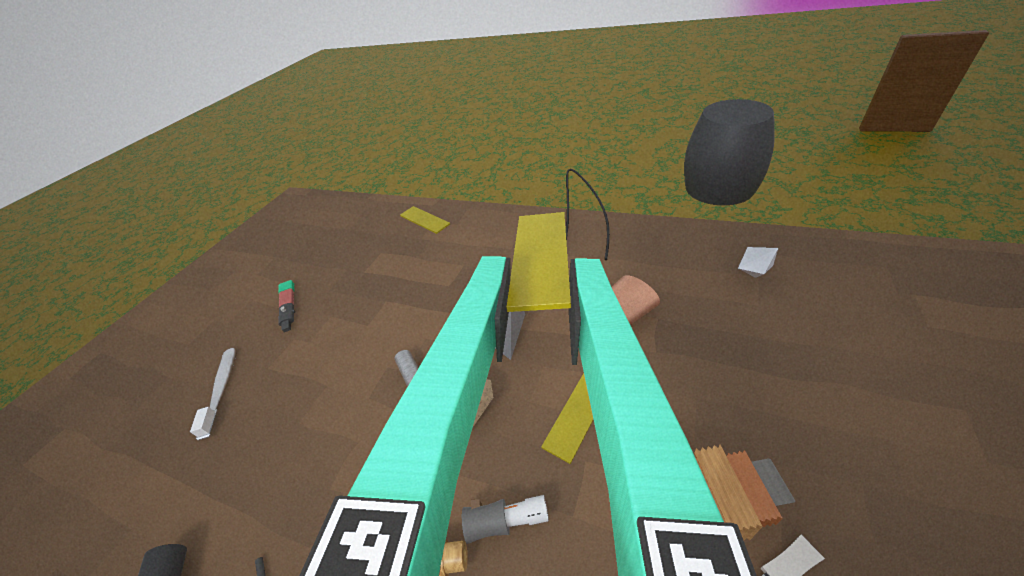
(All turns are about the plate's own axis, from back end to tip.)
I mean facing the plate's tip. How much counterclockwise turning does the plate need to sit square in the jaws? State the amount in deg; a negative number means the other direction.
+7
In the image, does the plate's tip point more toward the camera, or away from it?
away
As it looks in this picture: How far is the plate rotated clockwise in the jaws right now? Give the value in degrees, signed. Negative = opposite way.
-7
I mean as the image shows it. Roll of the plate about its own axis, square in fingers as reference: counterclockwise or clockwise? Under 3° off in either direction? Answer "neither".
counterclockwise
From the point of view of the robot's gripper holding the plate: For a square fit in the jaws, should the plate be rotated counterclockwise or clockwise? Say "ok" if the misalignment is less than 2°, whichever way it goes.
clockwise
